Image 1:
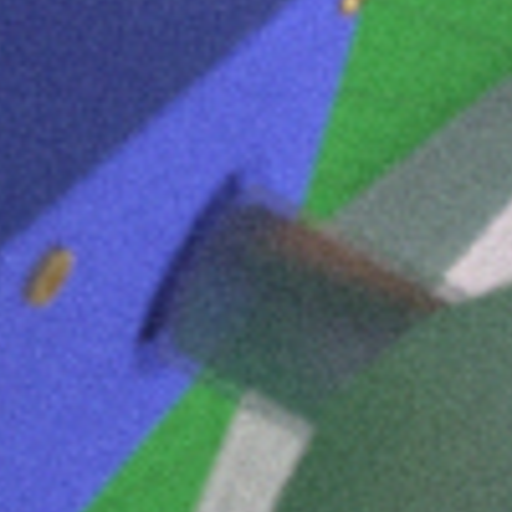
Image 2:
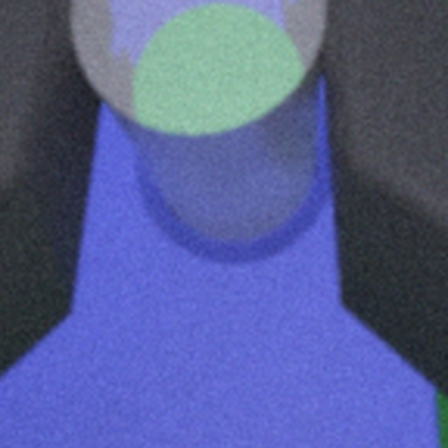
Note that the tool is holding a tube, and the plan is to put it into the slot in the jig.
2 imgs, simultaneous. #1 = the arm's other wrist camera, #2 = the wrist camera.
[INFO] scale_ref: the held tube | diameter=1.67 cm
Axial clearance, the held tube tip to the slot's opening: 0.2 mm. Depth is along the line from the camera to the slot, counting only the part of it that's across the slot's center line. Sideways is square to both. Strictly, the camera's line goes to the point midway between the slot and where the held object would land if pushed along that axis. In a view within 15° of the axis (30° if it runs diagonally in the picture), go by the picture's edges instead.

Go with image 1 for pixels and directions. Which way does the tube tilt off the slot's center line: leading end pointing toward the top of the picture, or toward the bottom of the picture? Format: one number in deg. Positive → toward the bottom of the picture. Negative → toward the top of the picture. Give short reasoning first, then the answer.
Leading end at (204, 267)
10 mm back along its center line: (300, 318)
If it were straight, that would be at (300, 318)
The difference has a component of 0.0 px toward the bottom of the picture
At about 12.29 px/mm, that's 0.0 / 12.29 = 0.0 mm
Its rear end leans asin(0.0 / 10) = 0° that way
Final answer: 0

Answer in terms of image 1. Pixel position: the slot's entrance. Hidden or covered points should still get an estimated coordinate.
(205, 264)

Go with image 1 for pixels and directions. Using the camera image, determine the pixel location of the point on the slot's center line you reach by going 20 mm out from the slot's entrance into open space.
(398, 368)

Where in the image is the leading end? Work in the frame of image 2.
(235, 154)

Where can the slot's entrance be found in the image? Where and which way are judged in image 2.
(235, 152)

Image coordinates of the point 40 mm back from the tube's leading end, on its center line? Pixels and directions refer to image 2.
(202, 20)

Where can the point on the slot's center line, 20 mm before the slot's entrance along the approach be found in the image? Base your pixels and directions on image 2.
(222, 98)

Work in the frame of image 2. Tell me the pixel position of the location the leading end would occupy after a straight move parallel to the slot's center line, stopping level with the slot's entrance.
(235, 154)

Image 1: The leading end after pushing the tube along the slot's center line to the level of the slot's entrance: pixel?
(203, 266)
